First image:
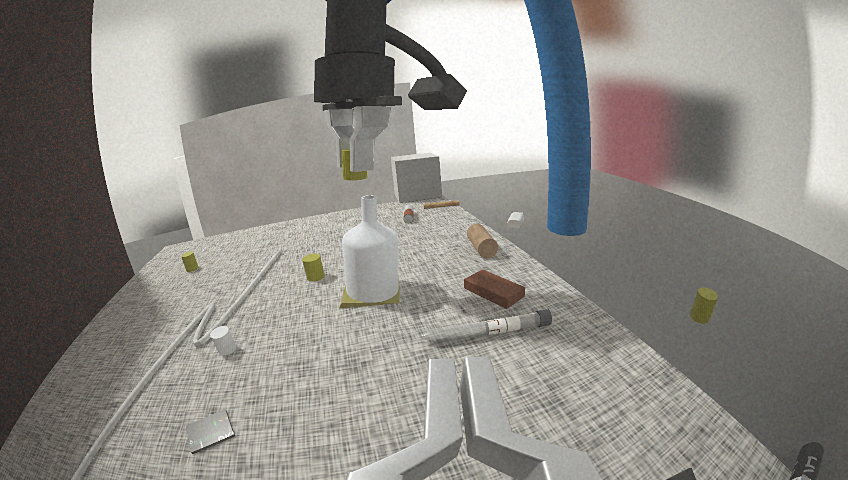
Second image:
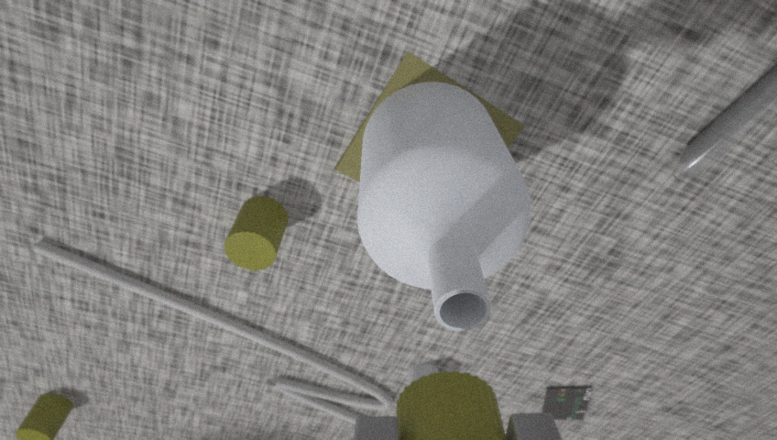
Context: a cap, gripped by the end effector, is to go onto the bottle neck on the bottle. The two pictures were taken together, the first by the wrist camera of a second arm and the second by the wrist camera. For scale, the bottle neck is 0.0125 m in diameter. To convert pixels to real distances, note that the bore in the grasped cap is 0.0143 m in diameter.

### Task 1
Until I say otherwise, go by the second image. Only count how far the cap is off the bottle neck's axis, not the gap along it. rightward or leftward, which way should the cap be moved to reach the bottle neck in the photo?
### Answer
rightward
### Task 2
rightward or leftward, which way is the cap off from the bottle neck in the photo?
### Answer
leftward
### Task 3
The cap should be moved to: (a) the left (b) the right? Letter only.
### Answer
b
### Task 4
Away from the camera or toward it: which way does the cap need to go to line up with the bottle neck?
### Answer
toward
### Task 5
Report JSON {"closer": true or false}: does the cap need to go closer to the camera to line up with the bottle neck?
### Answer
{"closer": true}
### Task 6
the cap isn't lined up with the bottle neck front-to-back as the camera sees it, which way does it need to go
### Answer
forward, toward the camera
